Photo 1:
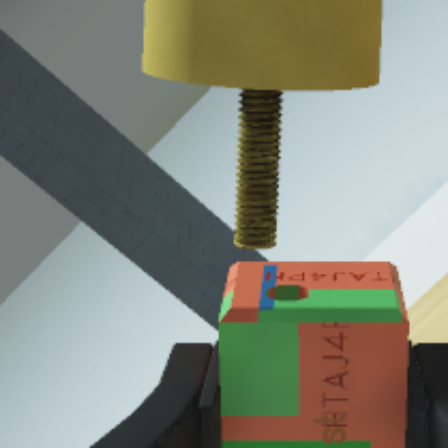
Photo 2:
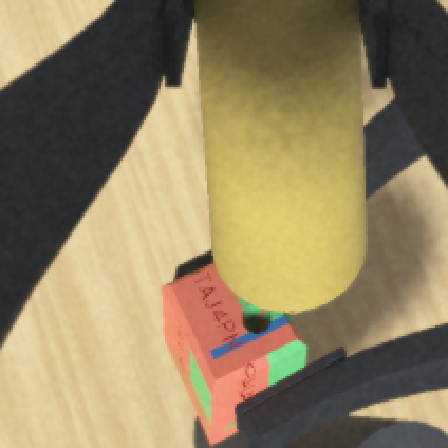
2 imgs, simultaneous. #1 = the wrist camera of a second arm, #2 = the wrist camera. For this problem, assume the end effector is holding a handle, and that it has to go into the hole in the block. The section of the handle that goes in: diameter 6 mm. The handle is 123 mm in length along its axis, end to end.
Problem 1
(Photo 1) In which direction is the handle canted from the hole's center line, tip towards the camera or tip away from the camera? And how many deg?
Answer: Towards, 3.3 degrees

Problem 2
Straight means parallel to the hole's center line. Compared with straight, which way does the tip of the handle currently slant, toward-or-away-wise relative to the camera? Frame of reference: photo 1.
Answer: Toward the camera

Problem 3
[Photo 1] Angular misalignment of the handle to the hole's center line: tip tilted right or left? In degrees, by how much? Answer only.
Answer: Left, 3.3 degrees

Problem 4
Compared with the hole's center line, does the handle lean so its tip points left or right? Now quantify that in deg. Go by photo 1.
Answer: Left, 3.3 degrees

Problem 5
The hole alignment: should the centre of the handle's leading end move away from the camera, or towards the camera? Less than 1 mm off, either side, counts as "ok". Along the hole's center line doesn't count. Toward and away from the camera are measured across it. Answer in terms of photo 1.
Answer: Away

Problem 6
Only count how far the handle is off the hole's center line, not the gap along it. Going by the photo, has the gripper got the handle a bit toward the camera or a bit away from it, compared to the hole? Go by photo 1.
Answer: A bit toward the camera, 6 mm.

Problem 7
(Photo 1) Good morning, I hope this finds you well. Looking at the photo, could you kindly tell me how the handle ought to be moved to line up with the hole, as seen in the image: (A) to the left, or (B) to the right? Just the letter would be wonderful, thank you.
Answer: B

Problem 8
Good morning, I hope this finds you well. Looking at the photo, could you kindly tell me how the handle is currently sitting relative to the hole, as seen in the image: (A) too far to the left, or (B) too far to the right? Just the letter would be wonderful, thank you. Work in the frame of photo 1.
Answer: A
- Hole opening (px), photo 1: [288, 292]
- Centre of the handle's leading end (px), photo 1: [255, 244]
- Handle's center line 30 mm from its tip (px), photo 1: [264, 18]
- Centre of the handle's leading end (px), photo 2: [292, 301]
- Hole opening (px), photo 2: [256, 318]
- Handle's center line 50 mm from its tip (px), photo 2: [284, 152]
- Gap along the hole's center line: 9 mm
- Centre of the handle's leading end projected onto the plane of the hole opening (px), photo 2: [290, 324]
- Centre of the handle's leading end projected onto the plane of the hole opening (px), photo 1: [256, 308]
